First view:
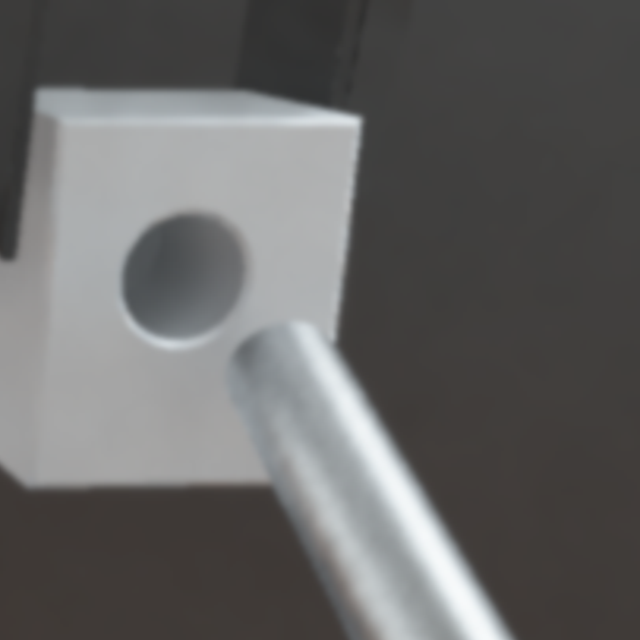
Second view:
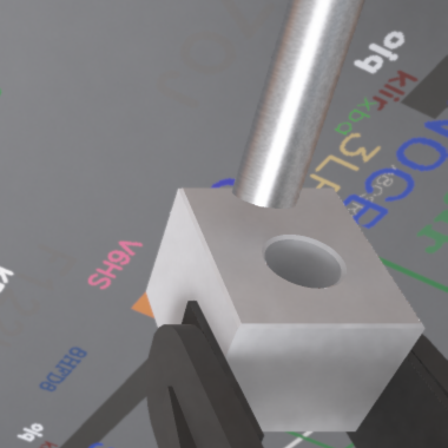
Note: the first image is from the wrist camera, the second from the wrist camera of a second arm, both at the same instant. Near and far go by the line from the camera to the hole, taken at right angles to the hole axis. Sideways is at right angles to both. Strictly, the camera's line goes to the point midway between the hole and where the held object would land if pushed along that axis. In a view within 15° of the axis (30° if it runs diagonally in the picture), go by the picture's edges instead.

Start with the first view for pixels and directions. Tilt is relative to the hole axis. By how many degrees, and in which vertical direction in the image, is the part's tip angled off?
18° up
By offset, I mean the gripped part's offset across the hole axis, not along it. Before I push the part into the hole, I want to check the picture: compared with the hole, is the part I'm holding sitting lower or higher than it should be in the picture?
lower
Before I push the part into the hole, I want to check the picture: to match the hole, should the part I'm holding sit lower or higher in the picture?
higher
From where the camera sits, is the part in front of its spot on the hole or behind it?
behind
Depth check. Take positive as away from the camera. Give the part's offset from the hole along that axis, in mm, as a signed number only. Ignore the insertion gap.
+6.0
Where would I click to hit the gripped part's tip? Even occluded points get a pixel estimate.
[280, 370]
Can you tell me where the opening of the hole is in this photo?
[185, 279]
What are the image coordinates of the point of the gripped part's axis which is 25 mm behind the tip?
[418, 618]
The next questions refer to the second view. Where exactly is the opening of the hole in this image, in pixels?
[303, 260]
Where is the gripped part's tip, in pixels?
[263, 197]
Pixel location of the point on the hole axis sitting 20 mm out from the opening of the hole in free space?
[380, 101]
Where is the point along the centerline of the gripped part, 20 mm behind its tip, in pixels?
[323, 7]
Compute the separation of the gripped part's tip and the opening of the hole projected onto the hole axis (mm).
5.1 mm
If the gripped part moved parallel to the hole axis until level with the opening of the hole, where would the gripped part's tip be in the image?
[249, 232]
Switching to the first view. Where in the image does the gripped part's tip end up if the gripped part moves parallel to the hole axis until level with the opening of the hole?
[246, 353]
